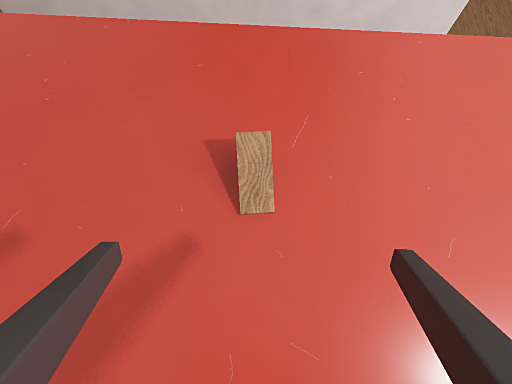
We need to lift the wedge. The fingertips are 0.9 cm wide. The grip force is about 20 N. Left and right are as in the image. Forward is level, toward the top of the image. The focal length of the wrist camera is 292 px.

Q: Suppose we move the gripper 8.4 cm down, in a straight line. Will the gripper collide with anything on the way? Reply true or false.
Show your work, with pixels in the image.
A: Path of the gripper's tip: (255, 254) to (255, 284)
Height above the table: 9.5 cm to 1.2 cm
Nothing is in the way.
Answer: false

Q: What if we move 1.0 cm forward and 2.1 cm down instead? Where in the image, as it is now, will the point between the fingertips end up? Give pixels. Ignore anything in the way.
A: (255, 241)

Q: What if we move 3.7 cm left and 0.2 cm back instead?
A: (144, 260)

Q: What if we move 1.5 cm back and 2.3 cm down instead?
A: (255, 305)

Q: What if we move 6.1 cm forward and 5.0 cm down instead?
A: (255, 166)
